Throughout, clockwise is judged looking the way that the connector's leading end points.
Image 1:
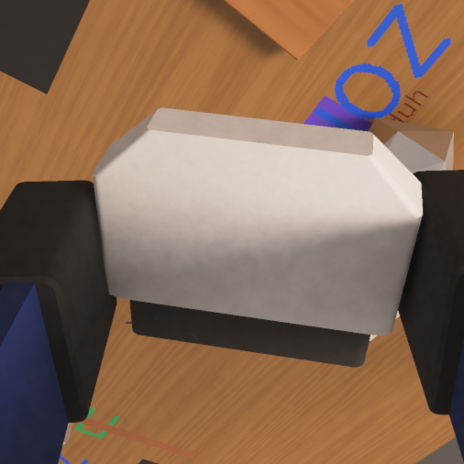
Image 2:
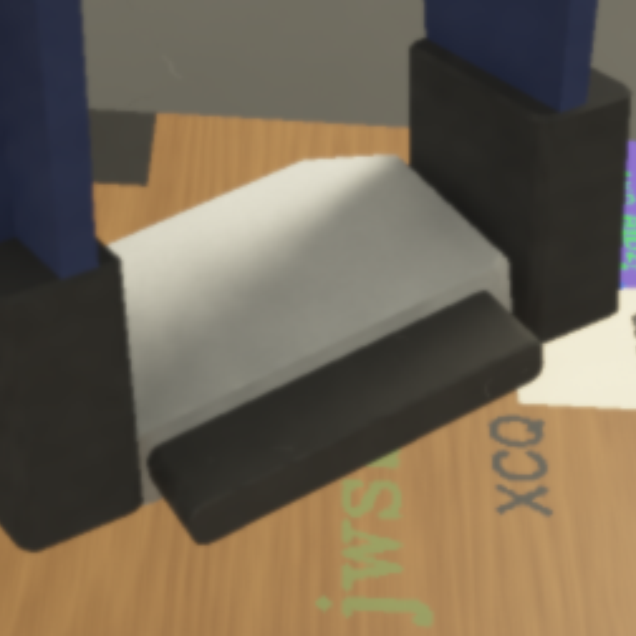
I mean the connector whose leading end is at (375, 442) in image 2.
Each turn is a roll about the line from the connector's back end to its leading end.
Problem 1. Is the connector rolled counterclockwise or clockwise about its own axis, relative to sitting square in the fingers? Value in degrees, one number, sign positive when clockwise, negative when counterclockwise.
10
